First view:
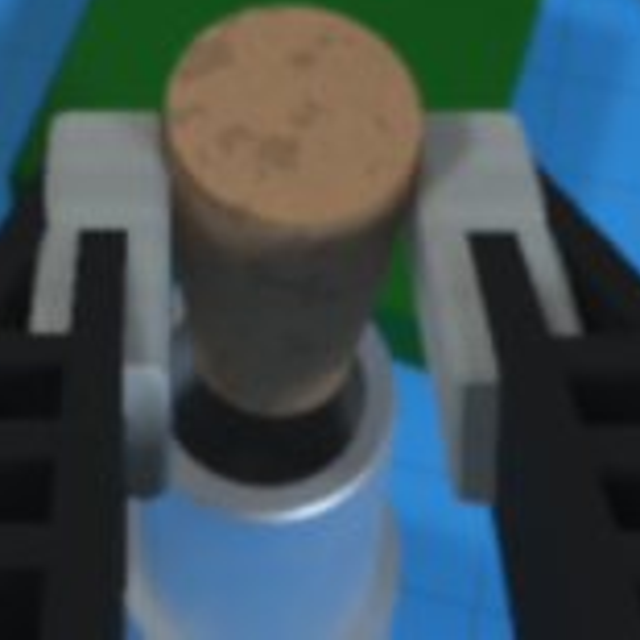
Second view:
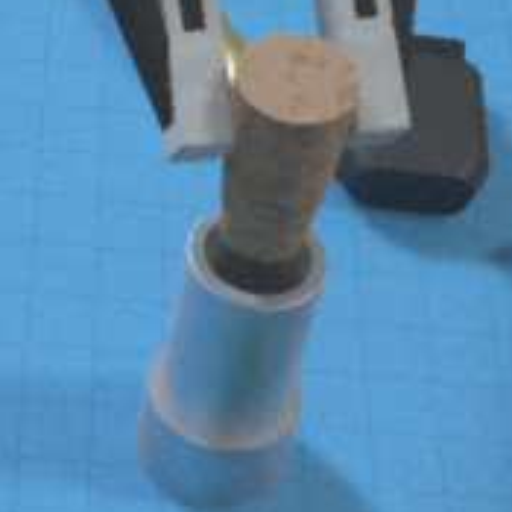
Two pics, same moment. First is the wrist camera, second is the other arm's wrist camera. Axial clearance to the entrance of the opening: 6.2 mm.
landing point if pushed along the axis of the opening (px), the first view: (269, 375)
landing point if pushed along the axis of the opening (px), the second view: (255, 257)

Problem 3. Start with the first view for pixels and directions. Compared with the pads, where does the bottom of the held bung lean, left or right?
left
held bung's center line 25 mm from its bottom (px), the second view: (291, 102)
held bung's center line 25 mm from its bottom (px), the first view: (289, 149)
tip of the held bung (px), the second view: (262, 228)
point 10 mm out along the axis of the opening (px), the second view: (270, 204)

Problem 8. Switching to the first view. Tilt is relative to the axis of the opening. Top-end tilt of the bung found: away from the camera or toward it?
The top end is tilted 2° away from the camera.
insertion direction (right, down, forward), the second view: [-0.09, 0.65, 0.76]
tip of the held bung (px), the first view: (270, 337)

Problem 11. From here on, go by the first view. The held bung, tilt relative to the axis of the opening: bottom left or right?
left

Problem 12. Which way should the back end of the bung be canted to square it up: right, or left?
It should be canted left.
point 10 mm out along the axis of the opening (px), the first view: (263, 322)

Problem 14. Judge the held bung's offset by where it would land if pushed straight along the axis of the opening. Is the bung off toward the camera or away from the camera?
away from the camera
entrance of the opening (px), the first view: (261, 384)
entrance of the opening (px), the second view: (258, 253)

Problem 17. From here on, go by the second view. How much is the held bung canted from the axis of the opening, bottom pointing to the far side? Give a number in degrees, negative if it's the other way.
3
